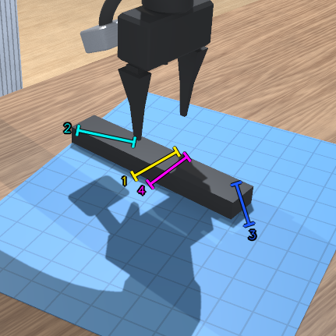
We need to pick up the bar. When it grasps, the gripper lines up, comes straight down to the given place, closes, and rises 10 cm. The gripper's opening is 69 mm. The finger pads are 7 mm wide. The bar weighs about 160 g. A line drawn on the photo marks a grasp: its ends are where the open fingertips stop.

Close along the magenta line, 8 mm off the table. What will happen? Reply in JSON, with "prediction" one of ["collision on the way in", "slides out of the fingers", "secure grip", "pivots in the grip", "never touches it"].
{"prediction": "secure grip"}
